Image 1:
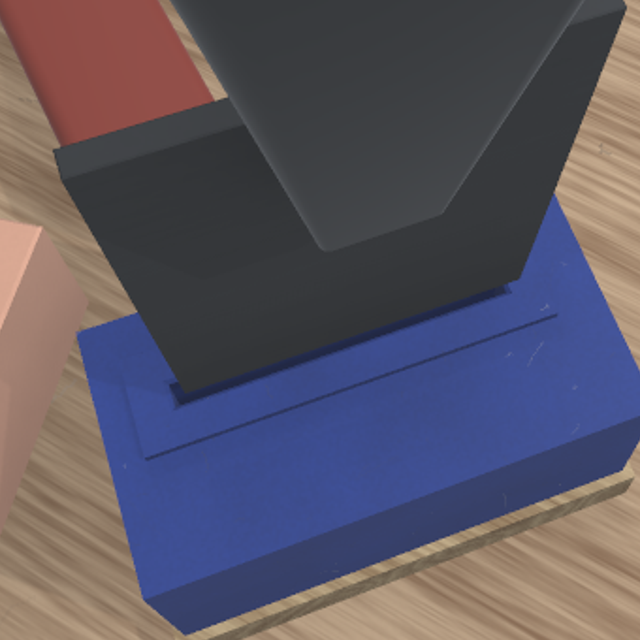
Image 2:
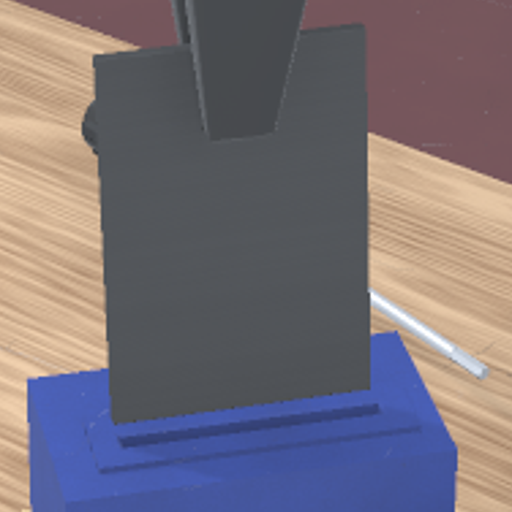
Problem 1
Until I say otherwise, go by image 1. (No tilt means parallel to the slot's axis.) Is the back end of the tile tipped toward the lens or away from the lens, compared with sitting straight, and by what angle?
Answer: Toward the lens, 6°
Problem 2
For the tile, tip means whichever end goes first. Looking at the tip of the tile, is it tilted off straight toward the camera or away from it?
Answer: Away
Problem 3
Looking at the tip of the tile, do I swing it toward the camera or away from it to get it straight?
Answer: Toward
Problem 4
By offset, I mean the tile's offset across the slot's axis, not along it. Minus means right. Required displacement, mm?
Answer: 2.2 mm
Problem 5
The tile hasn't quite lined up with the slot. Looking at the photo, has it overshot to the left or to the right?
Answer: It has overshot to the right.
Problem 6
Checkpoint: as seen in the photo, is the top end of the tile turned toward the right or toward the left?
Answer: right
